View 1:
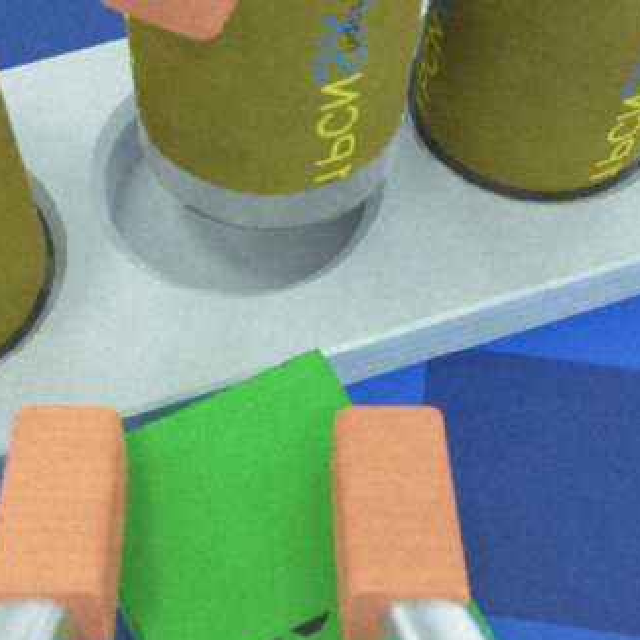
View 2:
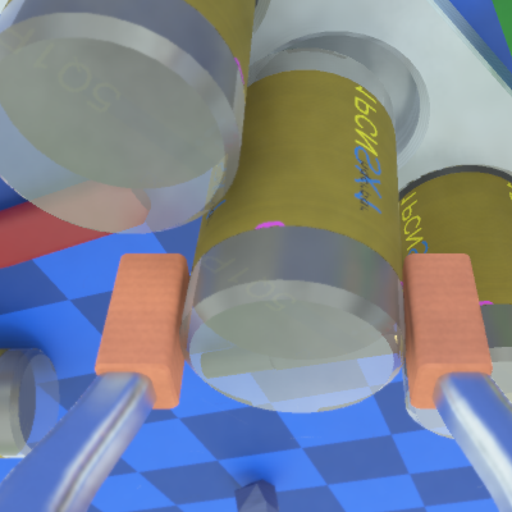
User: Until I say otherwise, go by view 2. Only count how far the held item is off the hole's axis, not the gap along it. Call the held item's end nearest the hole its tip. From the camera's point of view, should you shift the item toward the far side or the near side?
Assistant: The far side

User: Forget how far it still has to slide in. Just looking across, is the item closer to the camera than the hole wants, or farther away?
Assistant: closer

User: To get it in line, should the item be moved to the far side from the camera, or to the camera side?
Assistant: To the far side from the camera, 2.7 mm.

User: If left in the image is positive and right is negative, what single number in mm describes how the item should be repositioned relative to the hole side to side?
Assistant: -5.3 mm

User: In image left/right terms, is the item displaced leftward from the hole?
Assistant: Yes

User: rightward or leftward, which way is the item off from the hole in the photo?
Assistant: leftward

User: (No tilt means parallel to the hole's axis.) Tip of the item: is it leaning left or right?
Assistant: Right.

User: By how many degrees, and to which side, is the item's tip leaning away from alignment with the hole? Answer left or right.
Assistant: 3 degrees, right
